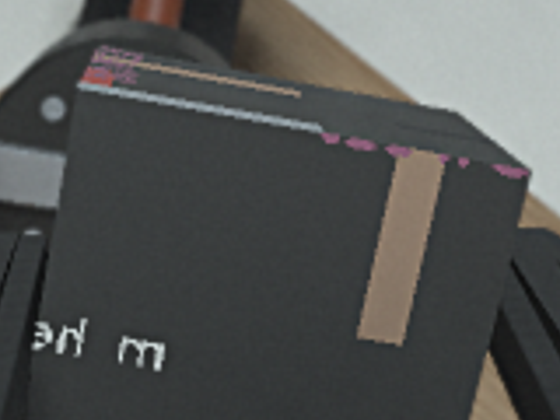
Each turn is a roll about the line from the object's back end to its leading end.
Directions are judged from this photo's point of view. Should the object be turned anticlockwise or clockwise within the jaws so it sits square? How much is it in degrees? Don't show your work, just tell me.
11° anticlockwise
